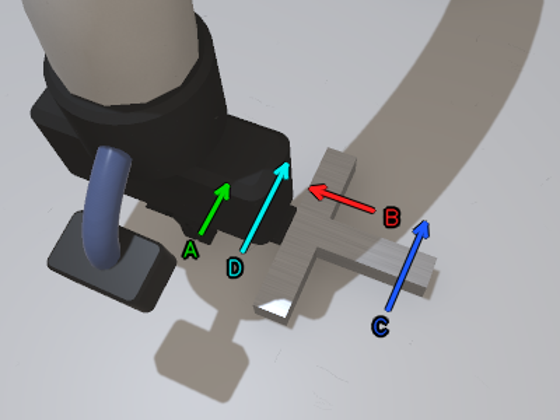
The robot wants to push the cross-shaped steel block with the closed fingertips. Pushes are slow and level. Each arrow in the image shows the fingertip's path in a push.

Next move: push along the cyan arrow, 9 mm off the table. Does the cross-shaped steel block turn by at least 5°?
Yes.
